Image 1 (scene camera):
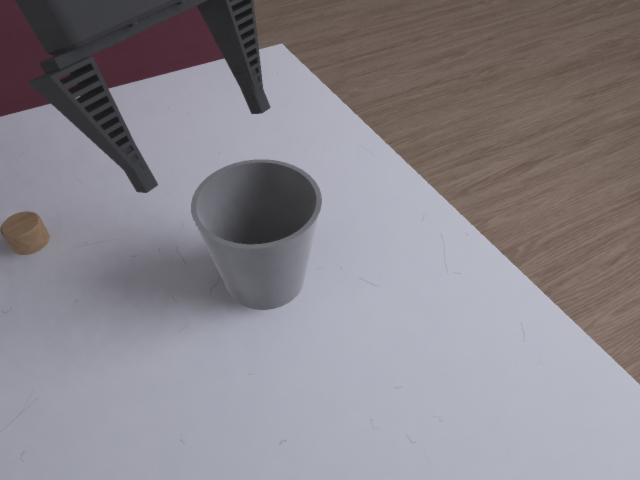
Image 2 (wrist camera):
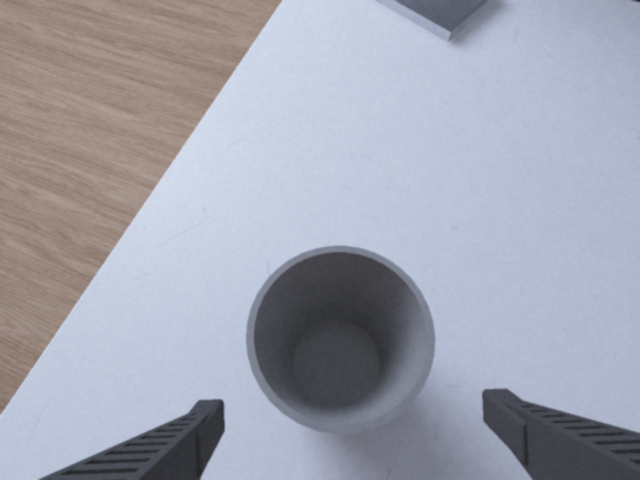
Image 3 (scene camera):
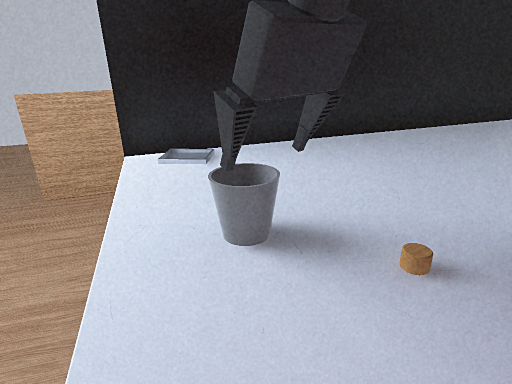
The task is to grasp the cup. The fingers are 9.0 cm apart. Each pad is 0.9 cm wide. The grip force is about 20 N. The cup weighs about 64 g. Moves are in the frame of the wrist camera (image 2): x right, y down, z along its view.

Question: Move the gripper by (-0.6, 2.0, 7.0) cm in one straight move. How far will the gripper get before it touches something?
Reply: All the way

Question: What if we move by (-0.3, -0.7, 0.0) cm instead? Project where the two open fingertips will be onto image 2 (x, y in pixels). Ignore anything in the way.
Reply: (216, 394) and (473, 384)

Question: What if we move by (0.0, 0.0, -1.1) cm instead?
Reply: (217, 430) and (495, 419)

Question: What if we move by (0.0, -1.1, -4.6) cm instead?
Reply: (180, 451) and (554, 437)

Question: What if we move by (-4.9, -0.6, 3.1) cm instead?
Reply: (125, 370) and (338, 362)

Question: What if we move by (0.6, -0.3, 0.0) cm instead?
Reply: (242, 406) and (499, 396)

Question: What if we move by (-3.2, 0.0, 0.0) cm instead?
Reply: (132, 415) and (389, 406)
